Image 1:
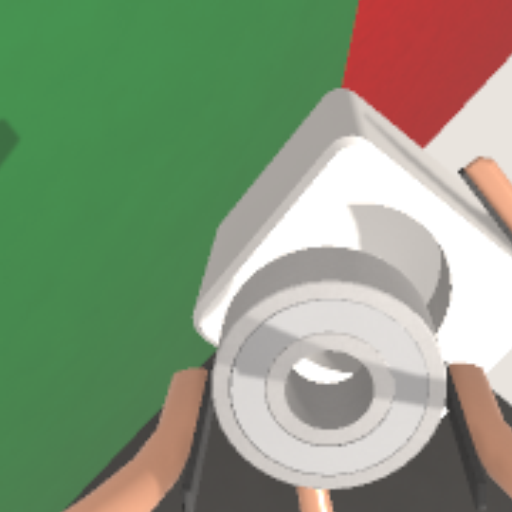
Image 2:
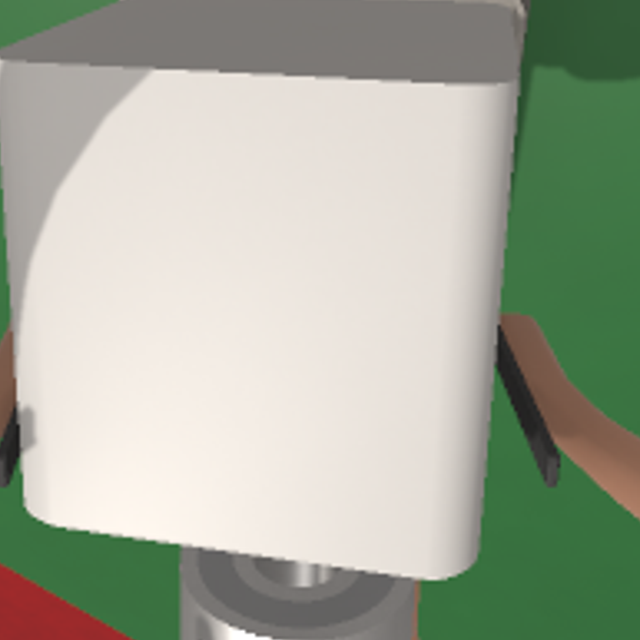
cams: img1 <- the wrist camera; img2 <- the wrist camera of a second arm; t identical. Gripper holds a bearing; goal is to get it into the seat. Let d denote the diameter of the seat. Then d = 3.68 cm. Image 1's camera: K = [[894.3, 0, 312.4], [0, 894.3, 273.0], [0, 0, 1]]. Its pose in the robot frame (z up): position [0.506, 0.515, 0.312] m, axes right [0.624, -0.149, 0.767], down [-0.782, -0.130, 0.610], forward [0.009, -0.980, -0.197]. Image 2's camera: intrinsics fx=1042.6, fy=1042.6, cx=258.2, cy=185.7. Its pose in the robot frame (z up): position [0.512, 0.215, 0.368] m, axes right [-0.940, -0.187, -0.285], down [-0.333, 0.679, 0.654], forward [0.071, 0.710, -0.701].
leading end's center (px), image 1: (327, 347)
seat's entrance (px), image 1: (359, 291)
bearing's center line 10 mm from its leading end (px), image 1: (328, 375)
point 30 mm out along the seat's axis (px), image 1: (369, 359)
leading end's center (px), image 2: (297, 557)
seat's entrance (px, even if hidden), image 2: (271, 409)
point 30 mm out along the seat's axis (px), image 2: (268, 588)
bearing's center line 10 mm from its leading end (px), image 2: (296, 611)
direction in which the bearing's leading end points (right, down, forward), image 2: [0.01, -0.95, -0.31]
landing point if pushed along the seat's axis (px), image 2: (301, 389)
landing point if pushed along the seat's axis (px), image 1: (324, 283)

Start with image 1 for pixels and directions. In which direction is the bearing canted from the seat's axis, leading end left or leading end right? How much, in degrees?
0°

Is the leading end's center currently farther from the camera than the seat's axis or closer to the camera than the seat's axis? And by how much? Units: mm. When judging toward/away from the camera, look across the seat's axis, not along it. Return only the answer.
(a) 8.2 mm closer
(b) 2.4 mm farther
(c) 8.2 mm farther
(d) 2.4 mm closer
d
